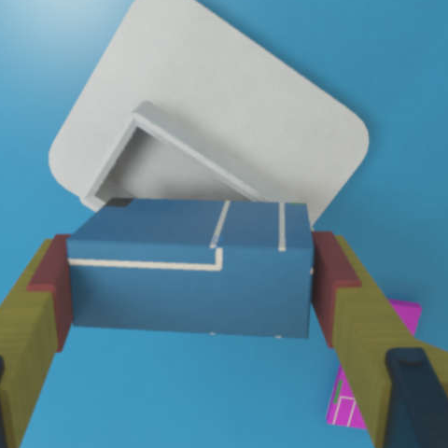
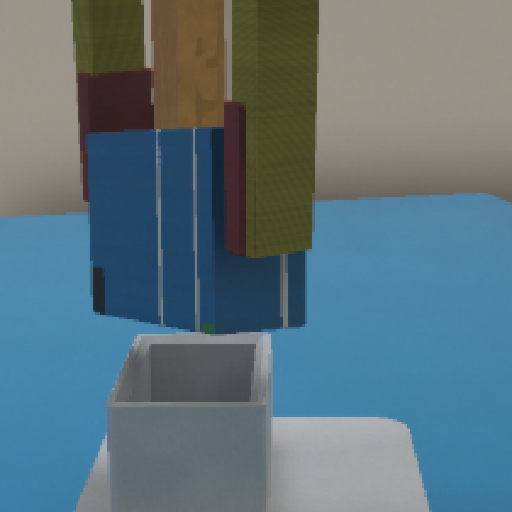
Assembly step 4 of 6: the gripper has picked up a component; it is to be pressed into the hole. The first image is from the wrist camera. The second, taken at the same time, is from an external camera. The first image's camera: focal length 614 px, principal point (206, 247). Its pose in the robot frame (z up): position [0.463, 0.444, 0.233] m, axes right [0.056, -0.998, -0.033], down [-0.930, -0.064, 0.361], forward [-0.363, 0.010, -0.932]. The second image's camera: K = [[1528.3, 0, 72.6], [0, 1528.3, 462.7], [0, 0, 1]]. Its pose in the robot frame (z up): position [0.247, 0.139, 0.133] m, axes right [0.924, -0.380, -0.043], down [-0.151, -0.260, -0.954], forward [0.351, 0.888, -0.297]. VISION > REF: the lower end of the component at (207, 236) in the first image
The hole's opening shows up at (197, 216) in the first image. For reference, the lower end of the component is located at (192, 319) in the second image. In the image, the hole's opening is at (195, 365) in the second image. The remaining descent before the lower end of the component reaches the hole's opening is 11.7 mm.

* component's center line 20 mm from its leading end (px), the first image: (199, 258)
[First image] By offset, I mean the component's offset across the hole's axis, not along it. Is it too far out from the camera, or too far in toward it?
Too far out from the camera, 2.0 mm.
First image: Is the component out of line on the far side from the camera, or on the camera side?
On the far side from the camera, 2.0 mm.
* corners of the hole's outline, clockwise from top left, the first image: (136, 126), (301, 234), (253, 297), (92, 197)
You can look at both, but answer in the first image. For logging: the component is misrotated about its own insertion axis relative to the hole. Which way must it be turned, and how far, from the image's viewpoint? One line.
clockwise 34 degrees
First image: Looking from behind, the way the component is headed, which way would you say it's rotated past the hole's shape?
Counterclockwise.
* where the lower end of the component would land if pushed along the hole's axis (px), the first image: (208, 223)
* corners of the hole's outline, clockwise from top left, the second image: (149, 336), (255, 335), (249, 399), (124, 400)
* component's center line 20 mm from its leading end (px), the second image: (191, 230)
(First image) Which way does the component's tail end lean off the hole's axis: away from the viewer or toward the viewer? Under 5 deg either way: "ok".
ok
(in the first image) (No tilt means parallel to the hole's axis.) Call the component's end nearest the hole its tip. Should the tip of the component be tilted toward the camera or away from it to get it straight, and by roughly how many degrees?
Toward the camera, 2°
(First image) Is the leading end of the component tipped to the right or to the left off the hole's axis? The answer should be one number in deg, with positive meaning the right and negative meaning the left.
5
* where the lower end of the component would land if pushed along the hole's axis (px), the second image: (193, 369)
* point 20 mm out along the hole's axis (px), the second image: (193, 280)
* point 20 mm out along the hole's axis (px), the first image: (194, 238)
